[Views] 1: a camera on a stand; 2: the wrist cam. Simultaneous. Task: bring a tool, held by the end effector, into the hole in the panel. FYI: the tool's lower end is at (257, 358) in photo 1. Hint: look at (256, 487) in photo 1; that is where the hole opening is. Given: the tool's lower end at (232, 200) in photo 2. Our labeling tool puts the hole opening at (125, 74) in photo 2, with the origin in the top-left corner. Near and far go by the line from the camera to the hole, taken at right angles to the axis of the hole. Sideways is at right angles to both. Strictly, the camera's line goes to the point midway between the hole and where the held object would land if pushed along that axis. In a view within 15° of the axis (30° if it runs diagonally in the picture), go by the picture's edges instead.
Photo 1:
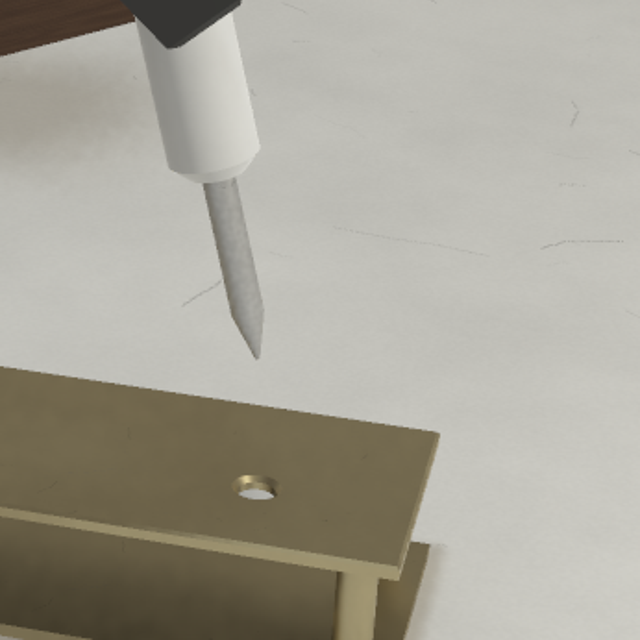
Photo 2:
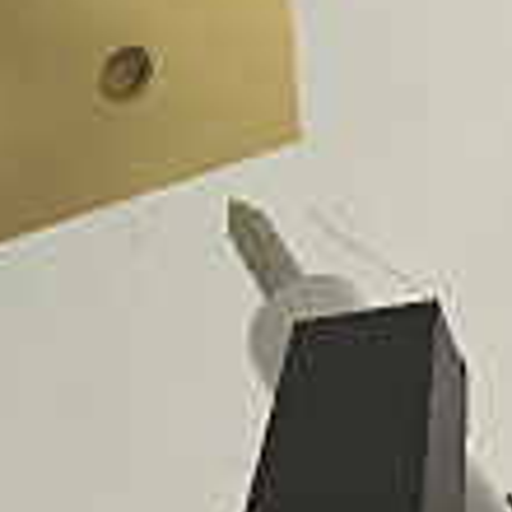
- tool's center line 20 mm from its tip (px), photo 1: (223, 201)
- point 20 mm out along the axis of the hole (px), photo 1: (266, 339)
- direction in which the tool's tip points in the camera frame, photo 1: [0.21, 0.94, 0.28]
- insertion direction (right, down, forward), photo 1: [-0.04, 0.93, 0.36]
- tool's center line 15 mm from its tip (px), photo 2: (277, 274)
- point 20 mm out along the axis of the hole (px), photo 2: (225, 143)
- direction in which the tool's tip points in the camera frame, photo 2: [-0.27, -0.32, 0.91]
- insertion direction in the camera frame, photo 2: [-0.52, -0.27, 0.81]
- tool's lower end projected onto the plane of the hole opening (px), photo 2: (131, 127)
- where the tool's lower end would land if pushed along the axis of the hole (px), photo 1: (247, 509)
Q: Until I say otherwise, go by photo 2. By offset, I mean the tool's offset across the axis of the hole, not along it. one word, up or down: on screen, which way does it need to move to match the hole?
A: up
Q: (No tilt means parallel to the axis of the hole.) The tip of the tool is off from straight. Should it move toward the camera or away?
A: toward
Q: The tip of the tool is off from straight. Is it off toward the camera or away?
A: away
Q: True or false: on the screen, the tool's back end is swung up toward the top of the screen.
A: False
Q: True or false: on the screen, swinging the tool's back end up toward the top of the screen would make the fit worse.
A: False
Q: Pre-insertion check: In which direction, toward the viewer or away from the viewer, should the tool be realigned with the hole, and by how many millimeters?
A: Toward the viewer, 4.3 mm
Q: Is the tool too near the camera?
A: No
